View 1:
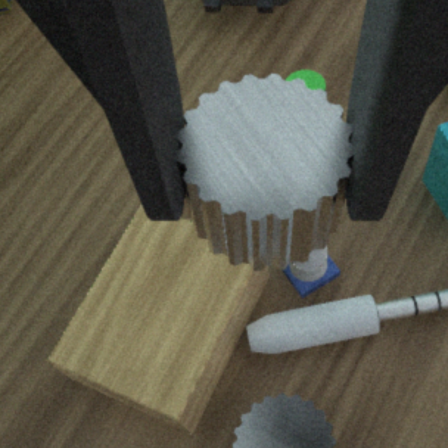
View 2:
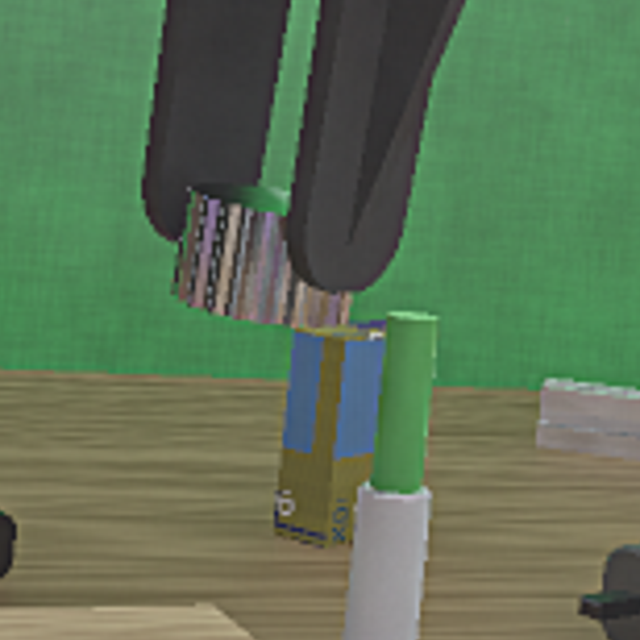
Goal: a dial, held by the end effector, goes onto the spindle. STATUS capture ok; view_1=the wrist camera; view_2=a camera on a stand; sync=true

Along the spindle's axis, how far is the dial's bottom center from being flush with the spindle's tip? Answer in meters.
0.0013 m

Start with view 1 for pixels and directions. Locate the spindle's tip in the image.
(304, 85)

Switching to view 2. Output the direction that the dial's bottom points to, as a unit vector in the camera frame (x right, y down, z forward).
[-0.16, 0.98, 0.07]

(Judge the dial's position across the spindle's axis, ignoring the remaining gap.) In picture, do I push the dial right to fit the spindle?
Yes

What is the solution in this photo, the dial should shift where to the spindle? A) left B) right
B

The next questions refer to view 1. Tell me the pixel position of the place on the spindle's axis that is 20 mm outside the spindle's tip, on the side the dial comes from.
(302, 1)

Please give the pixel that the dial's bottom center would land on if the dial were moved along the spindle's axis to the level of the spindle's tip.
(266, 206)

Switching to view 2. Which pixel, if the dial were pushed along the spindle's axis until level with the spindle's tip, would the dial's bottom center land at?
(259, 313)

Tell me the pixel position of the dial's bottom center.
(260, 305)

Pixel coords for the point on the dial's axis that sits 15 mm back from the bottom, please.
(275, 214)

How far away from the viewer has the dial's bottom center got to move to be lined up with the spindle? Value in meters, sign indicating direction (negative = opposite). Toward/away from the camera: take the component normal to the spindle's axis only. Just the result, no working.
0.0165

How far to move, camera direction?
16.5 mm away from the camera.

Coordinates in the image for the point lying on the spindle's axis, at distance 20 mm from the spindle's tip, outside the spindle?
(425, 197)

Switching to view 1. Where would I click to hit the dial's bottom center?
(265, 202)

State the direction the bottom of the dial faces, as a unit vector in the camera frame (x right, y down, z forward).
[0.00, 0.39, 0.92]

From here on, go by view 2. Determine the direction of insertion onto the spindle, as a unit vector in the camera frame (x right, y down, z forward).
[-0.10, 0.99, 0.01]

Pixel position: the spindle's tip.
(413, 316)
